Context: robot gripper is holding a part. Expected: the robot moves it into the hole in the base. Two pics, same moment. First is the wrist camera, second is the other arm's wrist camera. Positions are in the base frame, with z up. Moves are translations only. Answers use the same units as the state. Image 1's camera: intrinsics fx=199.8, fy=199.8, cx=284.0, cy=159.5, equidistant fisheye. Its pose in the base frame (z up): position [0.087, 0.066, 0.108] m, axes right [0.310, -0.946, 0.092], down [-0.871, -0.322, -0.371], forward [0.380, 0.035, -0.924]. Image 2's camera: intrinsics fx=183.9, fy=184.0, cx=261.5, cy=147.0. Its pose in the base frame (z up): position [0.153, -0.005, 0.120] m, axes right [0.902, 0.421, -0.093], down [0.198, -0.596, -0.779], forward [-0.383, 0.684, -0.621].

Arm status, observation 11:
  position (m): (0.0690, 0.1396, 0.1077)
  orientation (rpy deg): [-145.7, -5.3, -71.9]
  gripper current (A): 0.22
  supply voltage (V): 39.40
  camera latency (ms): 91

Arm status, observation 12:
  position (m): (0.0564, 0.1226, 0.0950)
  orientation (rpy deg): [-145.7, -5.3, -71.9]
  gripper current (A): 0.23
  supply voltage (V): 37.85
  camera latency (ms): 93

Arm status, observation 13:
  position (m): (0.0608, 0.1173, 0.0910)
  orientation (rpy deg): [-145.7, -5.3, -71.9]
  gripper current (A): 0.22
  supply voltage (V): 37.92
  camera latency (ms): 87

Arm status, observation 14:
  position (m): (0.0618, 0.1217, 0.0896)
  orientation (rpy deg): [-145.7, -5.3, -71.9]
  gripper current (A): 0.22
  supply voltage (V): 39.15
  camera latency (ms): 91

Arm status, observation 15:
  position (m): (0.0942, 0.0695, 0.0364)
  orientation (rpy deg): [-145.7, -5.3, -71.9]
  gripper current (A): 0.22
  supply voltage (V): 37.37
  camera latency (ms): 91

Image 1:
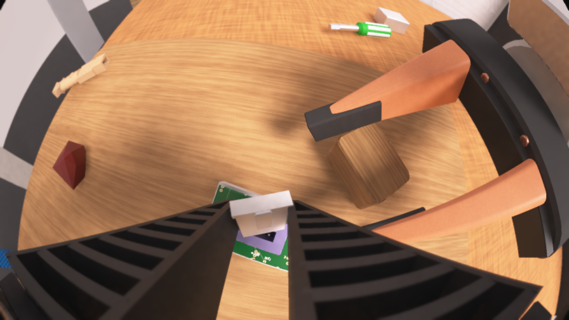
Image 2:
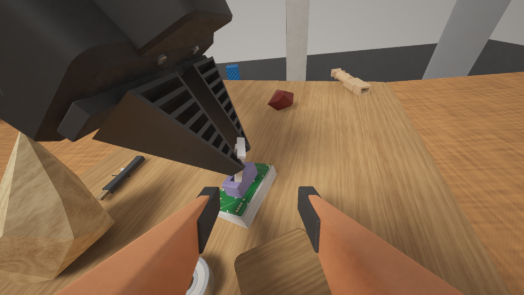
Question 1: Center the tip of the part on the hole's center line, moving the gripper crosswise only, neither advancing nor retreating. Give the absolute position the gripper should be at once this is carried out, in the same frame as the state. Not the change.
(0.0917, 0.0722, 0.0359)
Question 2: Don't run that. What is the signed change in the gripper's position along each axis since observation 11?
(0.0252, -0.0701, -0.0713)
